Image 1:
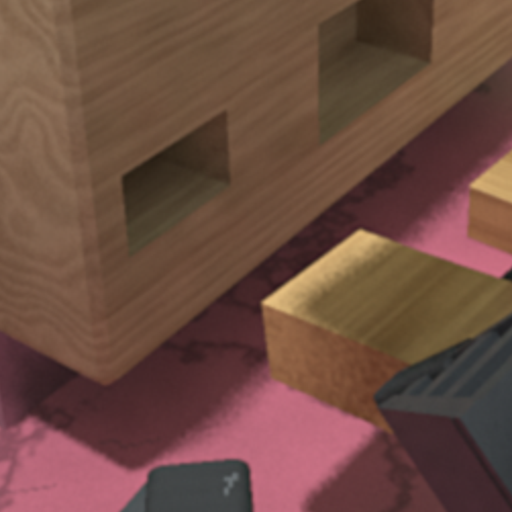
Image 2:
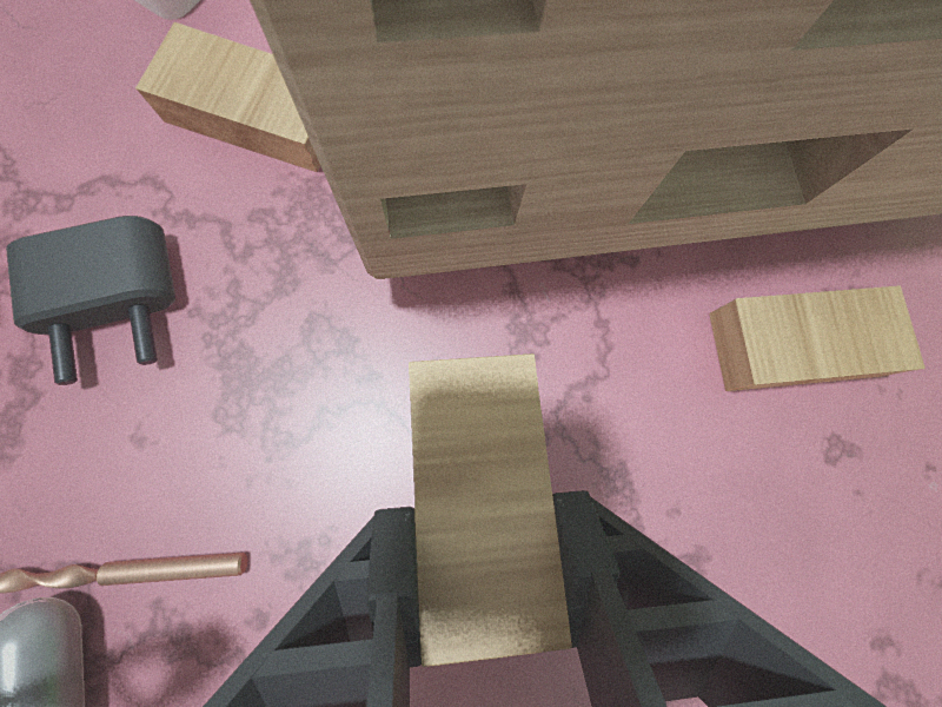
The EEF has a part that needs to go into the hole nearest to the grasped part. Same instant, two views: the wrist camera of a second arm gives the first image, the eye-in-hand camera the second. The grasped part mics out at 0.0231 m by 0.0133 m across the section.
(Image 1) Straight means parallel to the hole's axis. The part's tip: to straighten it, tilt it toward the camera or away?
Toward, by 7°.

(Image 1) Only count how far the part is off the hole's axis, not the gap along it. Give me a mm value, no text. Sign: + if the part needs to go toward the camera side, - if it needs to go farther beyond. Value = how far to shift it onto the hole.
7.9

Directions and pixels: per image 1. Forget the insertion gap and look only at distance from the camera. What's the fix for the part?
Move it toward the camera.

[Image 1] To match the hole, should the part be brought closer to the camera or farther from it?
Closer

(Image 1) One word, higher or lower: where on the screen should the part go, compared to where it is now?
higher
